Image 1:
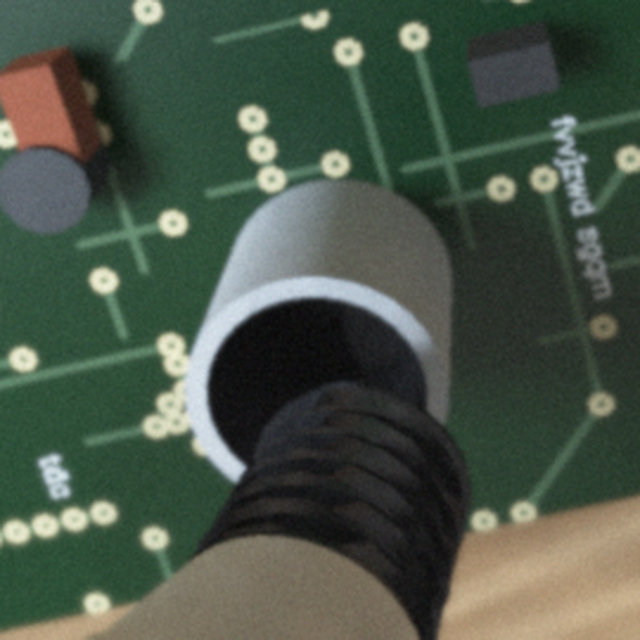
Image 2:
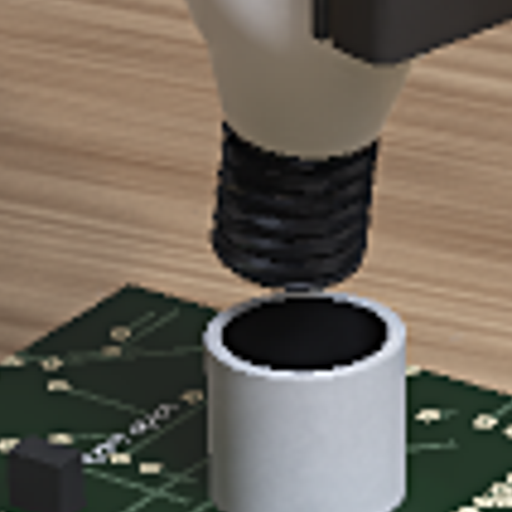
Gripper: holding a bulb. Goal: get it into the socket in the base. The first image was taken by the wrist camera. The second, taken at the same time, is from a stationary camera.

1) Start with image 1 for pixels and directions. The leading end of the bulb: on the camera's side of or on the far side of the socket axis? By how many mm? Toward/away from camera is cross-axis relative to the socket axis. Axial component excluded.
Far side, 0.7 mm
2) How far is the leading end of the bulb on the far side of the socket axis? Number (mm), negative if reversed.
0.7
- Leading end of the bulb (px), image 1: (366, 476)
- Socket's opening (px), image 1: (316, 396)
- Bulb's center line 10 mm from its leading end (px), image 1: (315, 597)
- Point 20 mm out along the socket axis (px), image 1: (266, 636)
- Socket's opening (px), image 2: (305, 334)
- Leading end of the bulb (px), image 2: (287, 250)
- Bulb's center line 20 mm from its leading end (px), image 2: (310, 51)
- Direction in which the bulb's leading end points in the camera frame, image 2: [-0.07, 0.73, 0.68]
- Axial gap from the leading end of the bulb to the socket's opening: 6.2 mm
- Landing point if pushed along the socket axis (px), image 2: (289, 315)
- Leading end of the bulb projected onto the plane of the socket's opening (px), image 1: (374, 414)
